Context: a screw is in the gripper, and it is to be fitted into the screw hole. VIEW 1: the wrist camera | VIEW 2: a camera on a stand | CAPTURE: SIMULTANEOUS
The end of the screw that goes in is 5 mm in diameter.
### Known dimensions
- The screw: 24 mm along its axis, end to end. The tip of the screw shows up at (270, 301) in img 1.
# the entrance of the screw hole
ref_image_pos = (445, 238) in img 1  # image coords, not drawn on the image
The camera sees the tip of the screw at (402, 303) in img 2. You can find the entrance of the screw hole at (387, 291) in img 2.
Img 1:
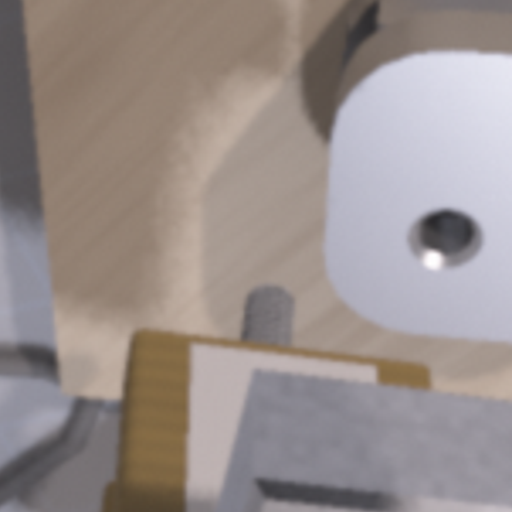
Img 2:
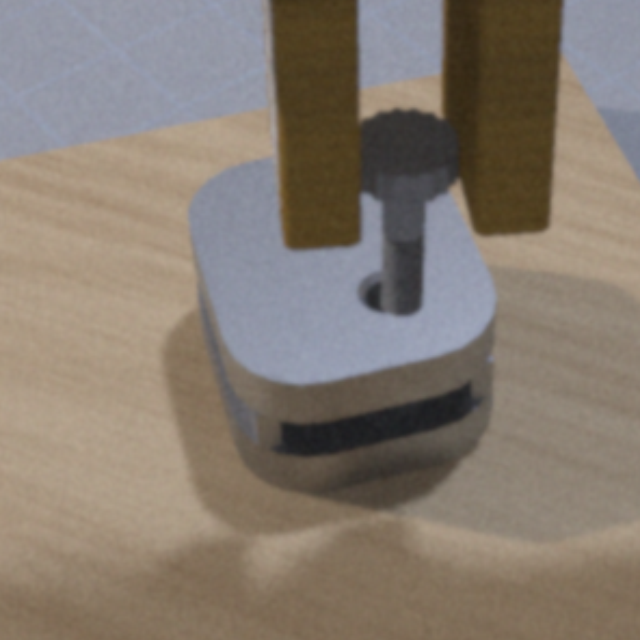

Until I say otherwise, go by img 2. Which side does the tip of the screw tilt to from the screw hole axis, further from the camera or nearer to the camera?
nearer
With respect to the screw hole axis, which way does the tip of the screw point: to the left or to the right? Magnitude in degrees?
left, 1°
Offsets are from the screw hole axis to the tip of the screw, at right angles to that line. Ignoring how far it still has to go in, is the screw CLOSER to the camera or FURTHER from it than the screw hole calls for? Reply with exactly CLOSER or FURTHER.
CLOSER
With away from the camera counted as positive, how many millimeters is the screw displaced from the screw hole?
-17 mm
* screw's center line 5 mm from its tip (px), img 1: (266, 337)
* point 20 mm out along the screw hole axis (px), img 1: (439, 370)
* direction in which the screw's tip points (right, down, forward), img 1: [0.11, -0.75, 0.65]
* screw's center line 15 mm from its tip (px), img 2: (403, 205)
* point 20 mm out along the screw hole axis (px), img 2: (385, 176)
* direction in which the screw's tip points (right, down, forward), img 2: [-0.01, 0.77, 0.64]
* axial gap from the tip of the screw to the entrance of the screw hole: 15 mm
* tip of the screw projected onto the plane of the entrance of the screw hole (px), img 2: (403, 391)
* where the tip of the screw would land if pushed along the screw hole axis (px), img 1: (286, 203)
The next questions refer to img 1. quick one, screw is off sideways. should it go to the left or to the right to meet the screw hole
to the right
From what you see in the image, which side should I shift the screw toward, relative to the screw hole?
The right
